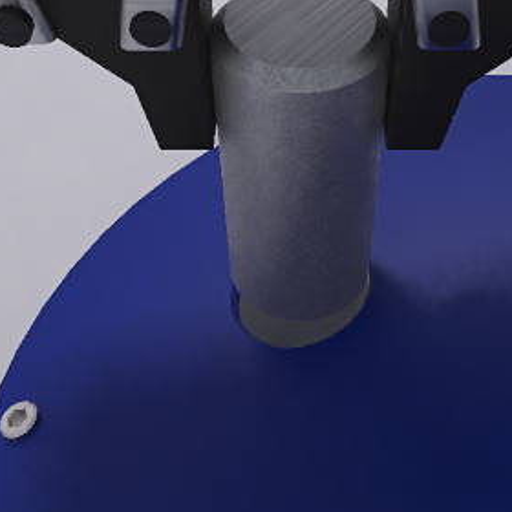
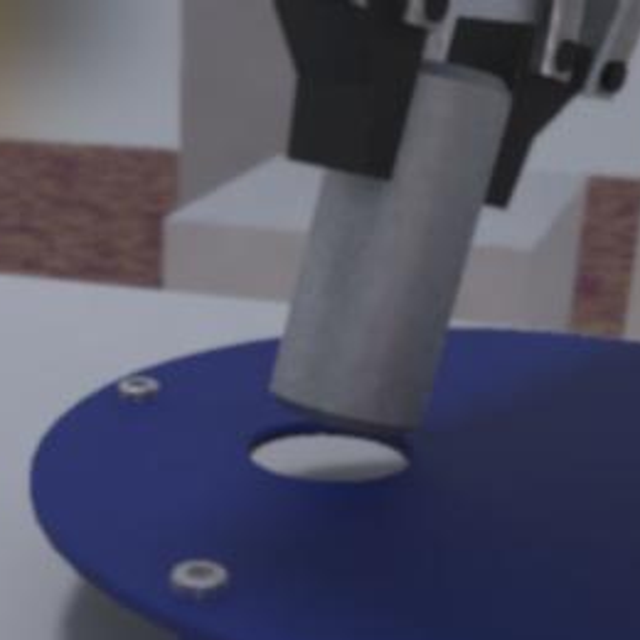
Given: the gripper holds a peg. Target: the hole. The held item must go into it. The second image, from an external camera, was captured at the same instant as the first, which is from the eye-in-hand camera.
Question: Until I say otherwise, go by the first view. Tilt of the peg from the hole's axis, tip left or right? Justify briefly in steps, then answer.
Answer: Tip at (299, 270)
30 mm back along its center line: (299, 135)
If it were straight, that would be at (239, 137)
The difference has a component of 55.4 px right
At about 7.36 px/mm, that's 55.4 / 7.36 = 7.5 mm
Its back end leans asin(7.5 / 30) = 14° that way, so its tip points left
Answer: left
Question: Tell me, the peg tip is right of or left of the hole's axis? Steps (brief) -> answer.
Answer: Tip at (299, 270), hole at (300, 284)
Gap along the axis ≈ 4.5 mm
Pushed straight in, it lands at (307, 287)
Its miss has a component of 5.2 px right
Scale that way ≈ 6.09 px/mm
Offset = 5.2 / 6.09 = 0.9 mm
Answer: right
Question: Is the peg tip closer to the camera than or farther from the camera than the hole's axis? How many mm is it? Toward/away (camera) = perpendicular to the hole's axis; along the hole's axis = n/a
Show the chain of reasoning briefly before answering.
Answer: The first view: tip at (299, 270), hole at (300, 284)
The second view: tip at (341, 419), hole at (329, 449)
Let g be the gap along the axis, d the offset away from the first view's camera, and s the offset to the right in the first view
s ≈ 0.9 mm
In the first view it looks 2.1 mm out along the axis: 0.65 g + 0.76 d = 2.1
In the second view it looks 4.4 mm out along the axis: 0.94 g + 0.11 d + 0.33 s = 4.4
Solving: g = 4.5 mm, d = -1.1 mm
Answer: closer, 1.1 mm
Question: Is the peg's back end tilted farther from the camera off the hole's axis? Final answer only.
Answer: no
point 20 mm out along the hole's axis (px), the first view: (263, 204)
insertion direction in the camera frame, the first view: [0.27, 0.66, 0.70]
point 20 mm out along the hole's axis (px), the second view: (338, 314)
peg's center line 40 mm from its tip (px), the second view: (416, 135)
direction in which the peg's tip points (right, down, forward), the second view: [-0.21, 0.94, 0.27]
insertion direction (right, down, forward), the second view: [0.02, 0.90, 0.44]
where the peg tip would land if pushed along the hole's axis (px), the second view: (339, 448)
